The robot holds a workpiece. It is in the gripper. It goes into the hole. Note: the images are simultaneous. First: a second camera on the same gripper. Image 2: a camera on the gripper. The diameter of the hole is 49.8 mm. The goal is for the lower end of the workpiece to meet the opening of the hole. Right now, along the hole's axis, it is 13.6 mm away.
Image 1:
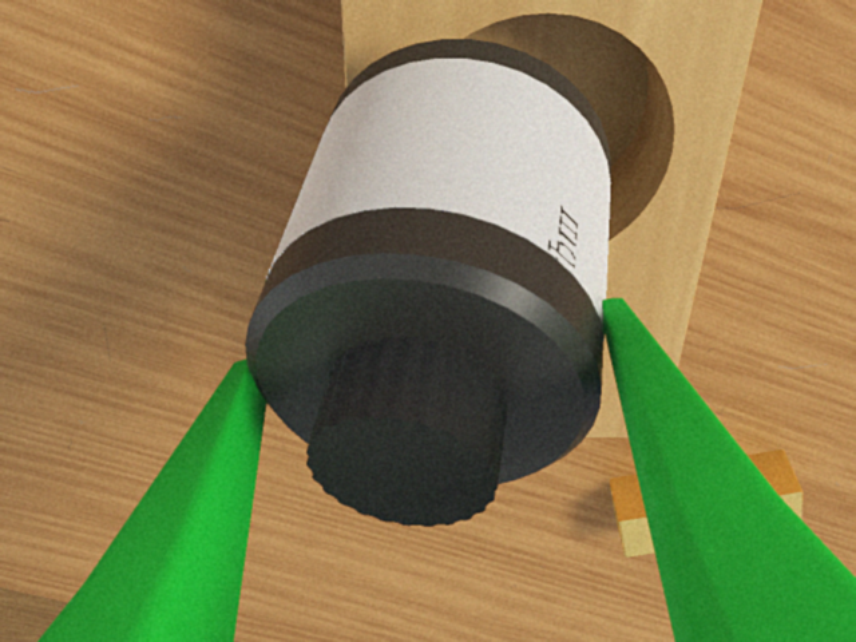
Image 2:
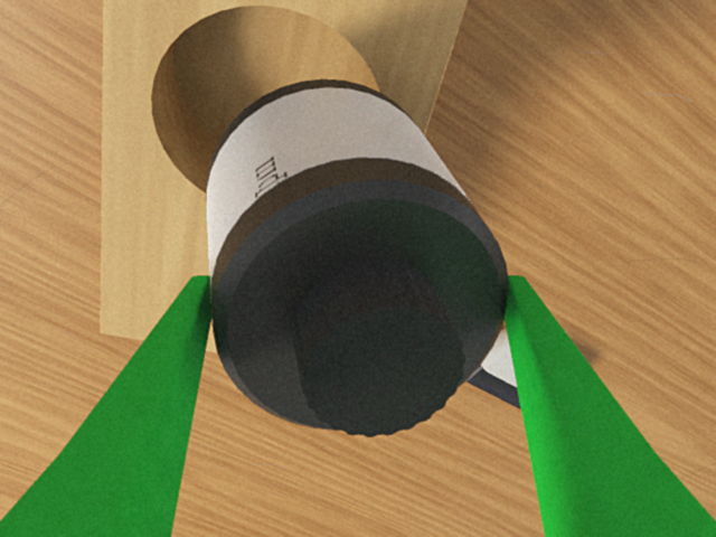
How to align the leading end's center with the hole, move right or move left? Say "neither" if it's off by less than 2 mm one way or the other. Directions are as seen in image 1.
right

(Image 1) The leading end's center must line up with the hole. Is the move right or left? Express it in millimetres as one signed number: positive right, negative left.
12

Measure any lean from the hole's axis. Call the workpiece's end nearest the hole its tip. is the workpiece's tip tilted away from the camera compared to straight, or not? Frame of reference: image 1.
no
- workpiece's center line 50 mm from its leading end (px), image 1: (417, 397)
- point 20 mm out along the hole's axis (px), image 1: (549, 206)
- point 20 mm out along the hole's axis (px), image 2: (256, 169)
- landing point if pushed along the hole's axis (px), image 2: (323, 152)
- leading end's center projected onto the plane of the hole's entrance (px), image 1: (463, 124)
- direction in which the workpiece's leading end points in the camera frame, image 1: [0.16, -0.73, 0.67]

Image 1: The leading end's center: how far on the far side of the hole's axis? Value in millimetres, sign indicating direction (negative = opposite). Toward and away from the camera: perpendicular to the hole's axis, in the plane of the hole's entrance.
-8
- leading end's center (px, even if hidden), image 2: (320, 186)

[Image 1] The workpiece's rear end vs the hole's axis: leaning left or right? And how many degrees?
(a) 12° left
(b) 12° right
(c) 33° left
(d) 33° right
a
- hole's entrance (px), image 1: (535, 150)
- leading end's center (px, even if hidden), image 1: (467, 160)
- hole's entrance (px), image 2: (267, 120)
